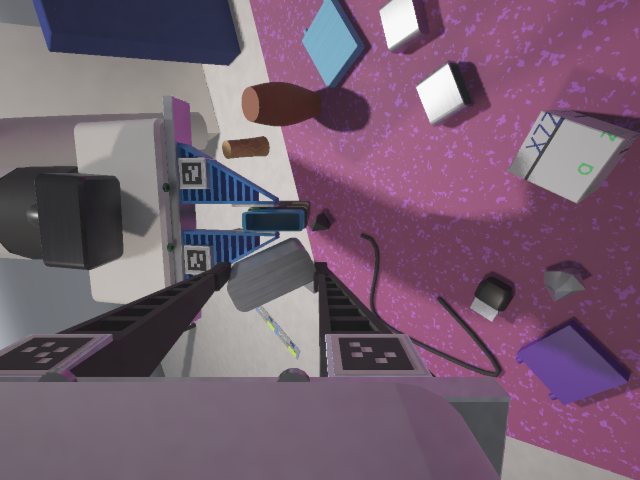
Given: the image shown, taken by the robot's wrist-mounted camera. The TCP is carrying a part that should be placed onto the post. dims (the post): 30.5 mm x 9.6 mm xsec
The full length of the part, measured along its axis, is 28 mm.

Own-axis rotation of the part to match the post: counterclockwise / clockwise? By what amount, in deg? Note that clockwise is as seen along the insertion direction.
clockwise, 23°
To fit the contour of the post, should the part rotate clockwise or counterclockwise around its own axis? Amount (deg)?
clockwise, 23°
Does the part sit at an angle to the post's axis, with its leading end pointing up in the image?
yes
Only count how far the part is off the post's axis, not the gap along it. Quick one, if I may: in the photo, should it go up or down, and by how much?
Up, 19.7 mm
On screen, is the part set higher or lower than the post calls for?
lower
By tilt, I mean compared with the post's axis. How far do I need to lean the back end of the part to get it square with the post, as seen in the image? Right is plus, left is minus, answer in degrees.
-10°
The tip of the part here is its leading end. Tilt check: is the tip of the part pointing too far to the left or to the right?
left
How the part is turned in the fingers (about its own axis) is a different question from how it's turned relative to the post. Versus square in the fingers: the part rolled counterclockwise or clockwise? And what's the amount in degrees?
counterclockwise, 23°
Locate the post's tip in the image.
(272, 221)
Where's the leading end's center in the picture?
(269, 263)
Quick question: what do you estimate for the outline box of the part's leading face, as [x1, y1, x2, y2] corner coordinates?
[231, 237, 306, 289]
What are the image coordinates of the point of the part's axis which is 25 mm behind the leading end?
(272, 278)
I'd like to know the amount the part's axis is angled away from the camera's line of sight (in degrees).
15°
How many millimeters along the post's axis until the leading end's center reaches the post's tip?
Hard to tell from nearly end-on: roughly 5 to 23 mm. A side view would settle it.
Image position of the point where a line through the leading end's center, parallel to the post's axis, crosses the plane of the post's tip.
(271, 260)
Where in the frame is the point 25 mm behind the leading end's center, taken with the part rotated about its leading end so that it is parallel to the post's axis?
(261, 276)
